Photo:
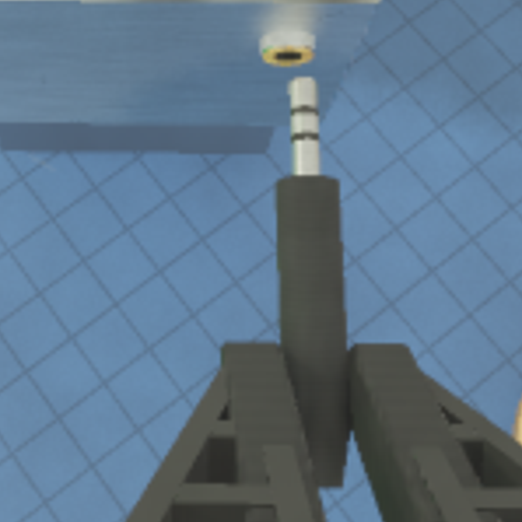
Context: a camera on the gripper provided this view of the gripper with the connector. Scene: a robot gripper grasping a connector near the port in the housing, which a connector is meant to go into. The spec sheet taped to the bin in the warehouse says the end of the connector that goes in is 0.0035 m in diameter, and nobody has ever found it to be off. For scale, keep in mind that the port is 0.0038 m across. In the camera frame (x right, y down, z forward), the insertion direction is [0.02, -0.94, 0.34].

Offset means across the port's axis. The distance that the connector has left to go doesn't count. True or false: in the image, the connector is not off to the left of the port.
True
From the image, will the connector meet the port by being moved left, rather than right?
Yes
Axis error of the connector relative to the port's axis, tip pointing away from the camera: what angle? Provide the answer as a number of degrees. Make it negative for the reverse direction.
0
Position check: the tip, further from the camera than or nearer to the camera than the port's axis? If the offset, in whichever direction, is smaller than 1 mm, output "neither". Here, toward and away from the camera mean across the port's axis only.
Further
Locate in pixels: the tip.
(302, 79)
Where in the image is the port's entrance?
(287, 56)
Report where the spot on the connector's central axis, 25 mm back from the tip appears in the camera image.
(310, 269)
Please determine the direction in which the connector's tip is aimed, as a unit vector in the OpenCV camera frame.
[0.02, -0.94, 0.34]
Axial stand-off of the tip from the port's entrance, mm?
2 mm
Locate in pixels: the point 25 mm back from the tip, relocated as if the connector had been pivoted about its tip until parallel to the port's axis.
(310, 269)
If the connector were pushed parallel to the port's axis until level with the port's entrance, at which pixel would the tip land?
(302, 66)
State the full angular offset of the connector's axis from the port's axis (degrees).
0°
